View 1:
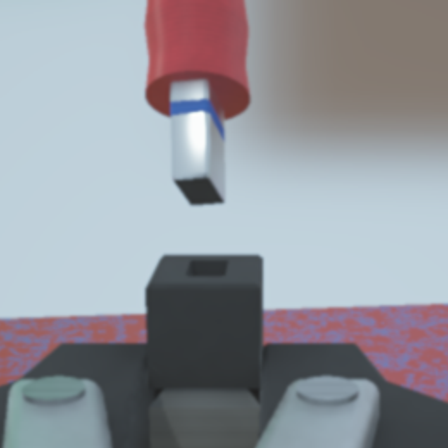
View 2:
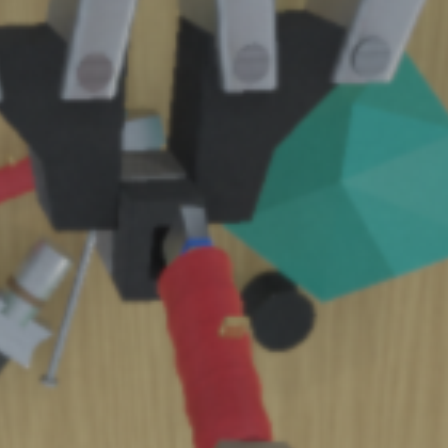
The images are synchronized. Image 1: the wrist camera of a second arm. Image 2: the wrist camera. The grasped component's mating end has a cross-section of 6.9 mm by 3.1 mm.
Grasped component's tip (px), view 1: x=199, y=192
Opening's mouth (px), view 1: x=207, y=267
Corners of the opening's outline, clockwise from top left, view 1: x=190, y=259, x=228, y=259, x=225, y=276, x=184, y=276
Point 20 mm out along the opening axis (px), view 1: x=202, y=28
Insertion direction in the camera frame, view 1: [0.00, 0.95, 0.32]
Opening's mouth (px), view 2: x=163, y=253
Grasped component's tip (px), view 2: x=182, y=226
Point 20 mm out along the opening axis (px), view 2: x=200, y=313
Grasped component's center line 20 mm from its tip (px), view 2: x=212, y=356
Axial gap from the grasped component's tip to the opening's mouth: 7.4 mm
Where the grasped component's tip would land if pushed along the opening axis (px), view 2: x=169, y=206
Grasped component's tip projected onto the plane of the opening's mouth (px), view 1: x=201, y=282

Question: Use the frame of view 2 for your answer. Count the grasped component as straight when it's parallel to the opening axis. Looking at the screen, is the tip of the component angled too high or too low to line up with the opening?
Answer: Too high

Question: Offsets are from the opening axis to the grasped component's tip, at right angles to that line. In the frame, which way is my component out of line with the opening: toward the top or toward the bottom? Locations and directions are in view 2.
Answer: top

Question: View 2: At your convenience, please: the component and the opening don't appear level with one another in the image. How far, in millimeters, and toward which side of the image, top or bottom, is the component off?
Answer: Toward the top, 6.0 mm

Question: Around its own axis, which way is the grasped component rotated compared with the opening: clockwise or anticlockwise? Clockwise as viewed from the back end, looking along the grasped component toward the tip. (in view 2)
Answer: Clockwise

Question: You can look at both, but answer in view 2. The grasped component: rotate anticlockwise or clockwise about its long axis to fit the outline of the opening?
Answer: Anticlockwise

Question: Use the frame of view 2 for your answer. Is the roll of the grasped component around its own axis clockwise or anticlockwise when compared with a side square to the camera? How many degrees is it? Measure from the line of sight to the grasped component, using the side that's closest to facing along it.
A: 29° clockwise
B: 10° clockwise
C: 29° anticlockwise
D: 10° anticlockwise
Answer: A

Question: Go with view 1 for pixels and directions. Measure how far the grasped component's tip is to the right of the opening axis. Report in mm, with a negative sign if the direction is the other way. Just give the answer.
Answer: -0.5

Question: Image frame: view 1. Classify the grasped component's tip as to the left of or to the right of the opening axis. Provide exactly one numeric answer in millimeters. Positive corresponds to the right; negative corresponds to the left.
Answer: -0.5
